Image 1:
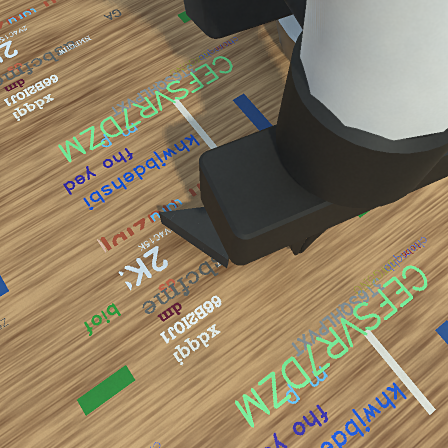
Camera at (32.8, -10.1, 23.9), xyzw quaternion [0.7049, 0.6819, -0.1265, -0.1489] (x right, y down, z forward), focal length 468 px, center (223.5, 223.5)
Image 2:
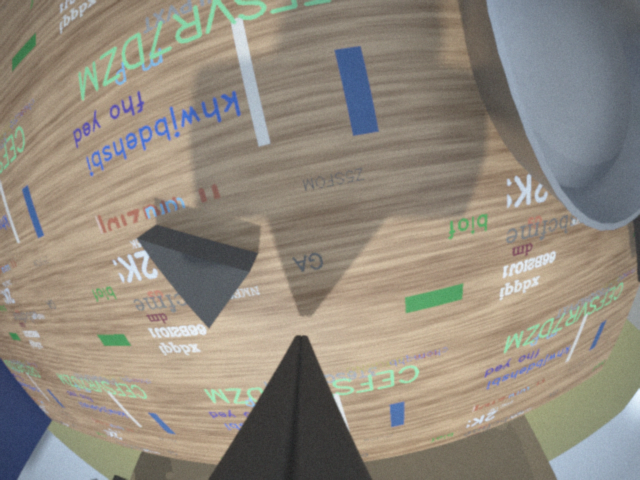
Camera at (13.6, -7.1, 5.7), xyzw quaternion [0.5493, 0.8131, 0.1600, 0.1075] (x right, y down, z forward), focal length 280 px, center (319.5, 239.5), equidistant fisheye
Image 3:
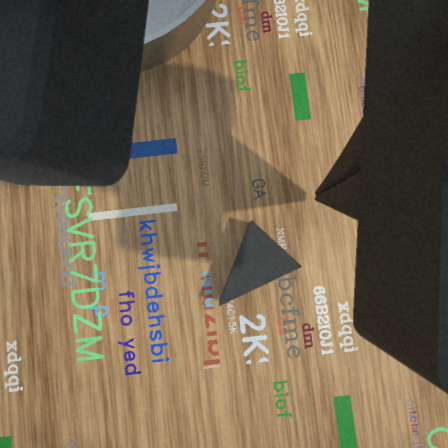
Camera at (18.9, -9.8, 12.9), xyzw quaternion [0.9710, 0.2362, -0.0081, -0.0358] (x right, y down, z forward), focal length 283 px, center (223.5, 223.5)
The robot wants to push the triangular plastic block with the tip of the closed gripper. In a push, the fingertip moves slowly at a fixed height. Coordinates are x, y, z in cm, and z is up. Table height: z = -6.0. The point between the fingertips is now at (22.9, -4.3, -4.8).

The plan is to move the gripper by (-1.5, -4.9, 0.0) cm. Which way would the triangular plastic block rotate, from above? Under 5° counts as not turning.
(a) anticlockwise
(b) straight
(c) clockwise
b

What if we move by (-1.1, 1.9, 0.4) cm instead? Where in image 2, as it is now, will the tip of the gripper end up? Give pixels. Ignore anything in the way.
(346, 339)

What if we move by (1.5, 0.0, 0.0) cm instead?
(292, 357)
